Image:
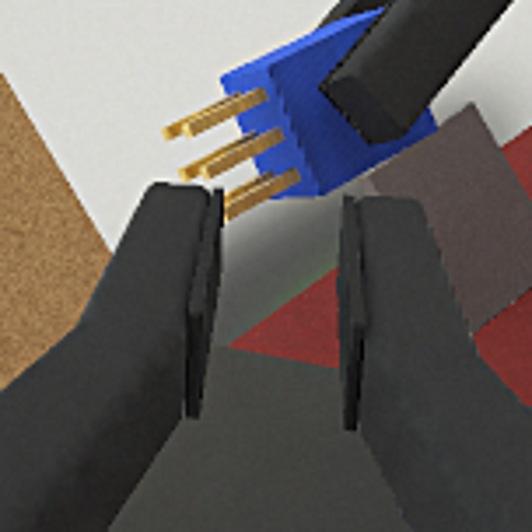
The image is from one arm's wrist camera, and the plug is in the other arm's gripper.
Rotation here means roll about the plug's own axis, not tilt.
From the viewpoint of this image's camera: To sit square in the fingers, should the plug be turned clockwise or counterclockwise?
counterclockwise
